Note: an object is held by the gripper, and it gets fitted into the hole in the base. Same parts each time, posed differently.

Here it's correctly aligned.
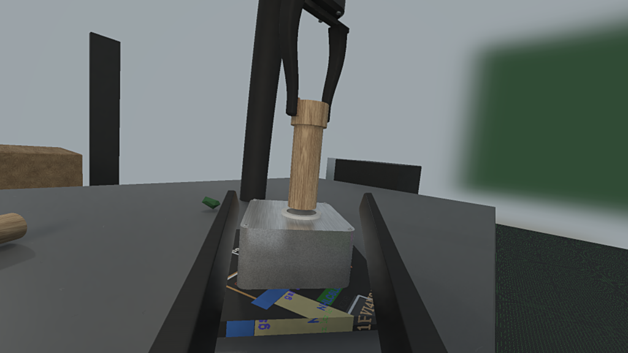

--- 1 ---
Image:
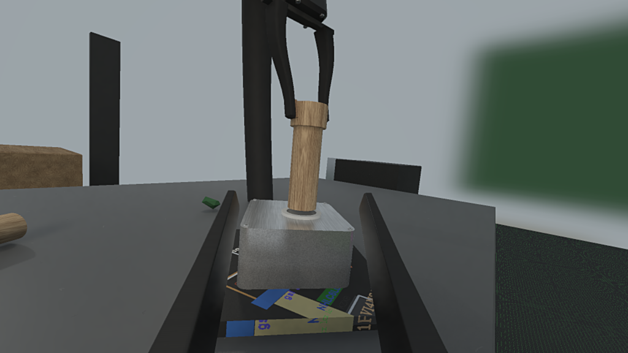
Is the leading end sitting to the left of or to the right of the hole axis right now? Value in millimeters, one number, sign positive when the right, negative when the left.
0
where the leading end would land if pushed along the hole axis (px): (301, 211)

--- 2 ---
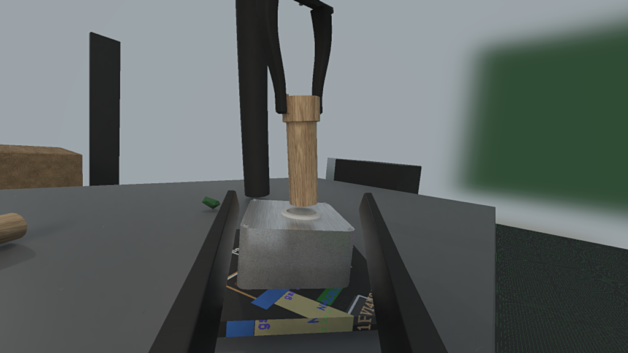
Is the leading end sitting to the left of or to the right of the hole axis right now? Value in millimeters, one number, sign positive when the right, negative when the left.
+2
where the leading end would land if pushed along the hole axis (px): (303, 211)

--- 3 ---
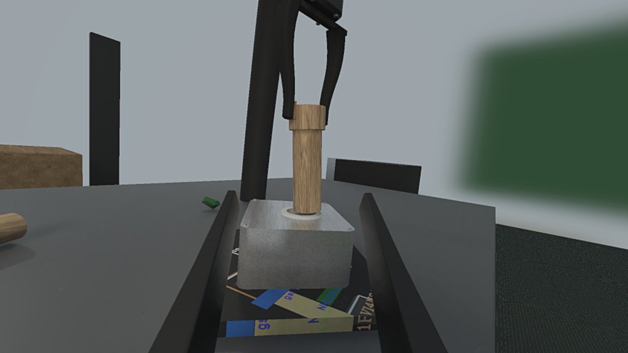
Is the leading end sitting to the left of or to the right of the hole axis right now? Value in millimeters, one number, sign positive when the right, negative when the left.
+6
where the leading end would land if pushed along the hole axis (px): (307, 211)

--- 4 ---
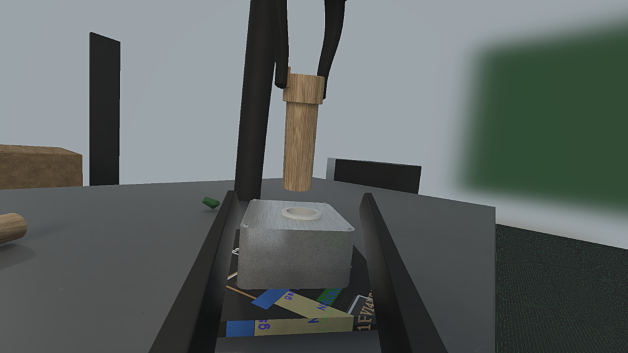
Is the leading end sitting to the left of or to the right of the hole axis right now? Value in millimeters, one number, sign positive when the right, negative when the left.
-7
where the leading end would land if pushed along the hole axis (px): (294, 211)

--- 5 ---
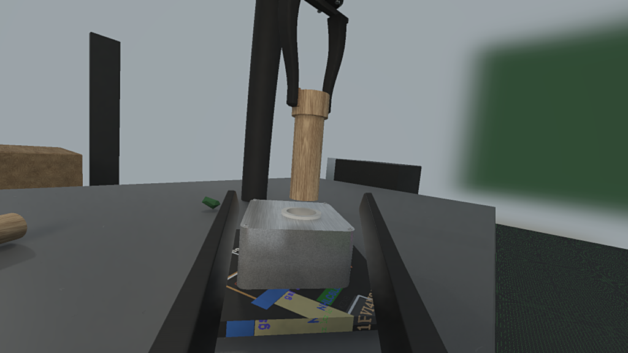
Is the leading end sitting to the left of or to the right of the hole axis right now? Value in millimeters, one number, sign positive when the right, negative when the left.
+1
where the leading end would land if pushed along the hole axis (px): (302, 211)

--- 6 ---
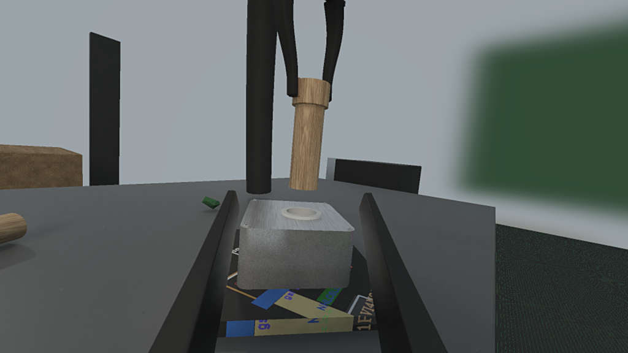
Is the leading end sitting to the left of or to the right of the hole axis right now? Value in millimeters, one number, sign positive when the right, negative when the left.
0
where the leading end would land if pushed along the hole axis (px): (301, 211)

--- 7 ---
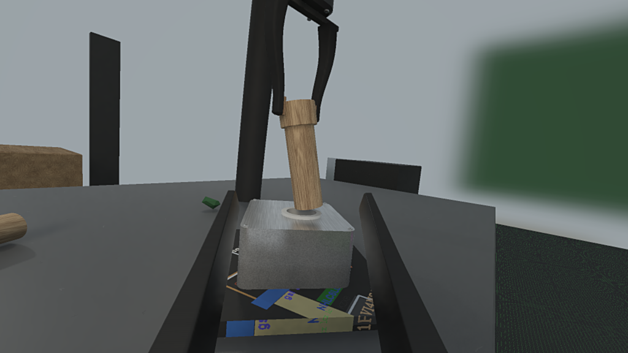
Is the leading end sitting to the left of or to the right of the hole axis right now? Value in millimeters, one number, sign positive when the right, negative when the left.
+7
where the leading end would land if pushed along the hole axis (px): (308, 211)
